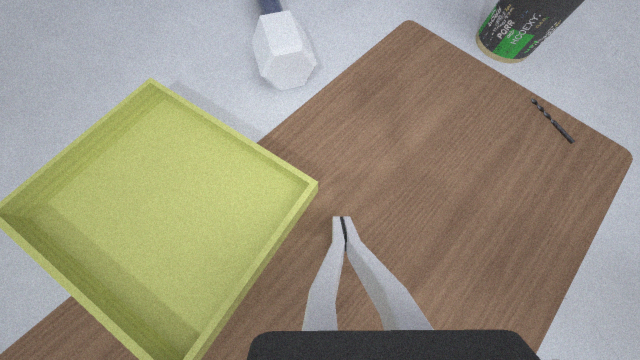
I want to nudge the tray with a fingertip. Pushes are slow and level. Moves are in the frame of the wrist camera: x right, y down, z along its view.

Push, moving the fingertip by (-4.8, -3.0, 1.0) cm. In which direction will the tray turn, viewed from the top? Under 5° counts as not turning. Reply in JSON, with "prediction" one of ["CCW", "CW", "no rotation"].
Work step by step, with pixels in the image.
The push goes from (341, 224) to (270, 178).
In the image, it goes mostly left.
The center of mass is at (172, 203). Projected to the push's height, it's at (166, 201).
The push's line passes above the center of mass.
Pushing left, above the center of mass, turns it counterclockwise.
Answer: {"prediction": "CCW"}
